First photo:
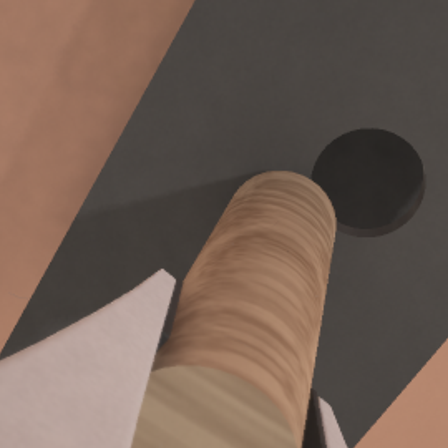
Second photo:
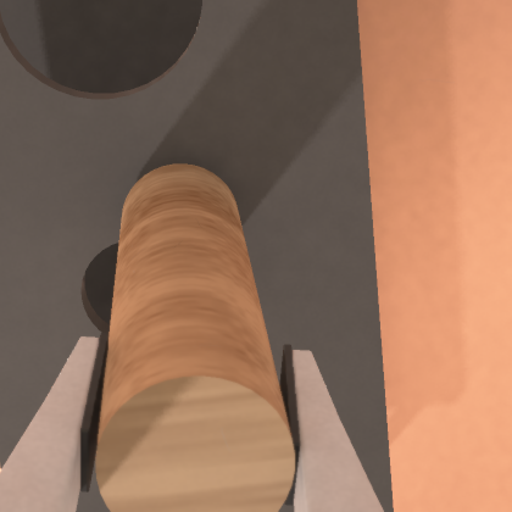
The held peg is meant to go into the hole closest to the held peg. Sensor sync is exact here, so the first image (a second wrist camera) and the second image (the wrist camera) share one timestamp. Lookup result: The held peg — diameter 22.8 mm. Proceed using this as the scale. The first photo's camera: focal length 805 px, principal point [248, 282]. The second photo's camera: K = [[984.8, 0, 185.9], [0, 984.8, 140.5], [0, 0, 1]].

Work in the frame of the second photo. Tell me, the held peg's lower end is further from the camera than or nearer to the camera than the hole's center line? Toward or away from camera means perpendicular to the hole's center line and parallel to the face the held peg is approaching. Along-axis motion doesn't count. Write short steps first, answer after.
The second photo: tip at [180, 219], hole at [138, 293]
The first photo: tip at [280, 224], hole at [367, 184]
Let g be the gap along the axis, d the offset away from the second photo's camera, and s the offset to the right in the second photo
s ≈ 5.8 mm
In the second photo it looks -15.5 mm out along the axis: 0.42 g + 0.91 d - 0.03 s = -15.5
In the first photo it looks 5.9 mm out along the axis: 0.31 g - 0.52 d - 0.8 s = 5.9
Solving: g = 3.2 mm, d = -18.3 mm
=> Nearer
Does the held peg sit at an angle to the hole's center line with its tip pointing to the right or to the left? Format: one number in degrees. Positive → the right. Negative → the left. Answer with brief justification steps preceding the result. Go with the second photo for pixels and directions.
Tip at [180, 219]
50 mm back along its center line: [187, 336]
If it were straight, that would be at [165, 337]
The difference has a component of 21.2 px to the right
At about 6.85 px/mm, that's 21.2 / 6.85 = 3.1 mm
Its tail end leans asin(3.1 / 50) = 4° that way, so its tip points to the left
=> -4
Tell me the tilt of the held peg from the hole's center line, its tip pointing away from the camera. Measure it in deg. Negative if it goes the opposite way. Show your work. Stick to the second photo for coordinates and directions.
If it were straight, the held peg would be seen about 20° from end-on
It's seen about 20° from end-on
Its tail end leans 20 - 20 = 0°
=> 0
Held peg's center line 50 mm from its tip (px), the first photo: [243, 329]
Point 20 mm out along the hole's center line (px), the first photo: [371, 218]
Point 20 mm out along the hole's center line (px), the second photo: [129, 338]
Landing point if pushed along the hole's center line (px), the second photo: [180, 214]
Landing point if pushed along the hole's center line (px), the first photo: [281, 218]
